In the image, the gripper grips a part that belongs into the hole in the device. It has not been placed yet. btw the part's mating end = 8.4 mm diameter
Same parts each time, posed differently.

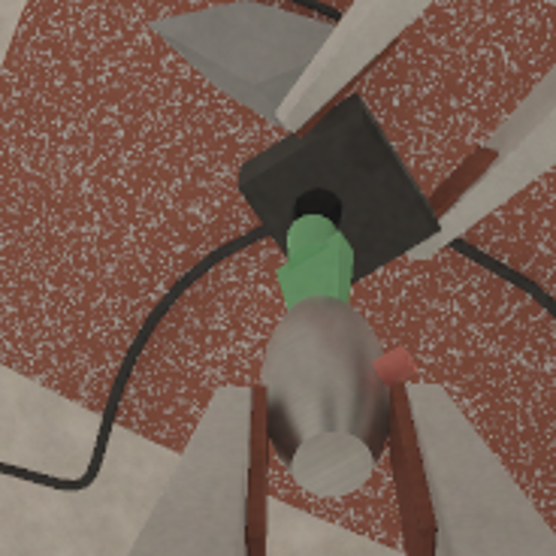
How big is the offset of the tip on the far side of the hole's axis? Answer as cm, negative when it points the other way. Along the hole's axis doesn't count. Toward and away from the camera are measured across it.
-0.35
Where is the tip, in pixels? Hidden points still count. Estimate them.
x=312, y=237

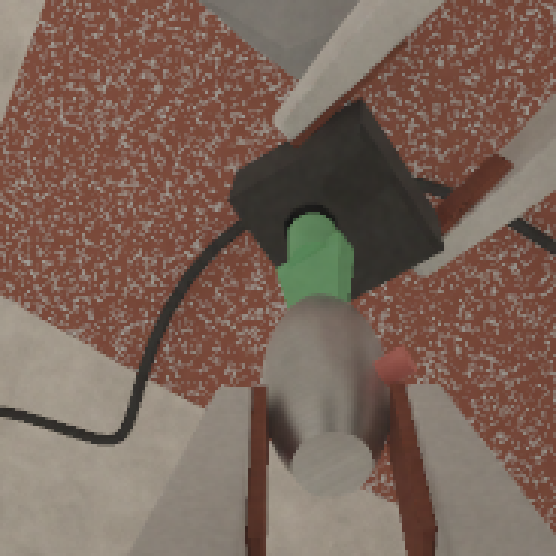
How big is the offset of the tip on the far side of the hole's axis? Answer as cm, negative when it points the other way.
-0.37
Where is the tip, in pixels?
x=312, y=235

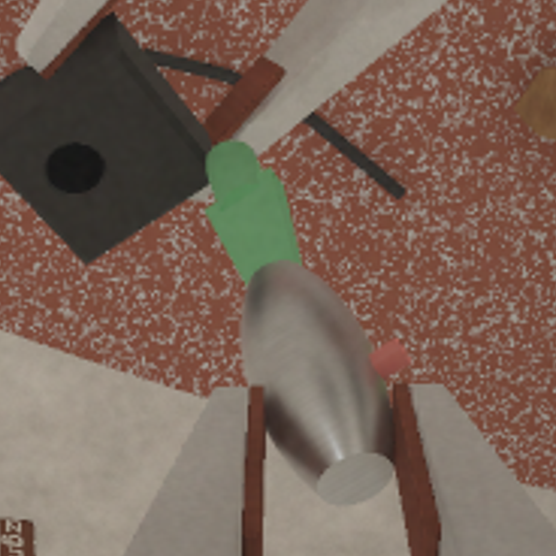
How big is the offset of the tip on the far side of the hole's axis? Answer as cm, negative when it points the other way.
0.52
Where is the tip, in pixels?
x=230, y=161

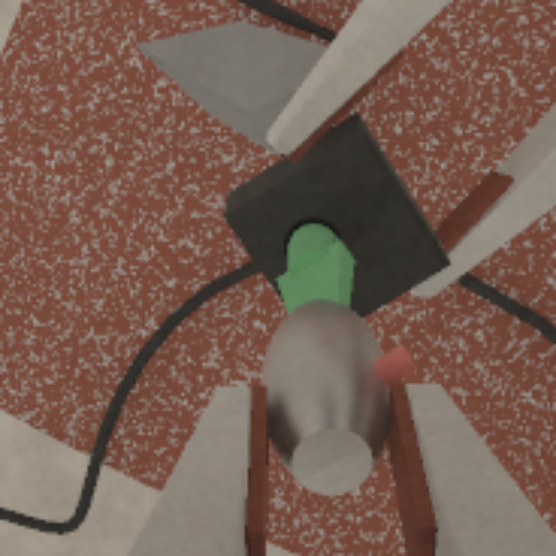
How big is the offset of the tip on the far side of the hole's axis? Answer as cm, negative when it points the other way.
-0.04
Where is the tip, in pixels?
x=313, y=246

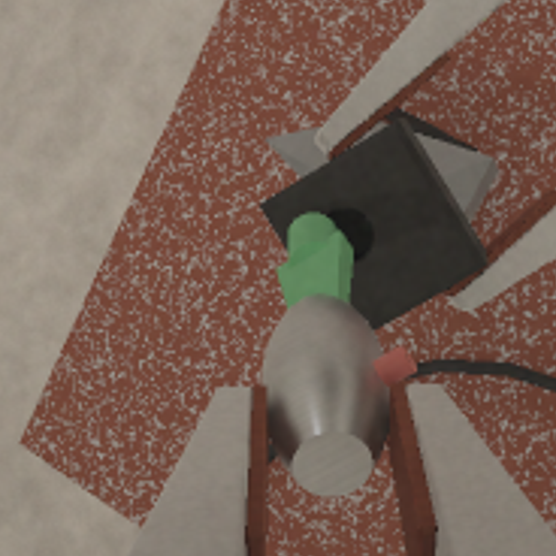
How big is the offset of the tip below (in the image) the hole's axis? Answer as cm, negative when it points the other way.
-0.03
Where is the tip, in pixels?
x=312, y=235

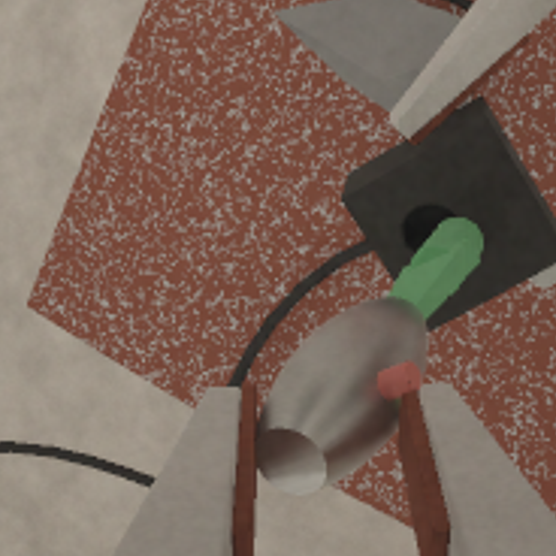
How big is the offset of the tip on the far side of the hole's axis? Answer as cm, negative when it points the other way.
0.06
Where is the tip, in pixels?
x=459, y=240
